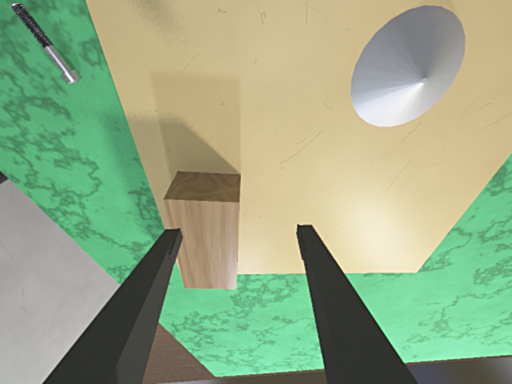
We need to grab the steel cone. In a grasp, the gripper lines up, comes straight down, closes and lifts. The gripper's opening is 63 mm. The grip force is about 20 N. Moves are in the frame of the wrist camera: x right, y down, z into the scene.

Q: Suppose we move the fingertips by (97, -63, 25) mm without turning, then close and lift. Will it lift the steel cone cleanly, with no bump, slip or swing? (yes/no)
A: no
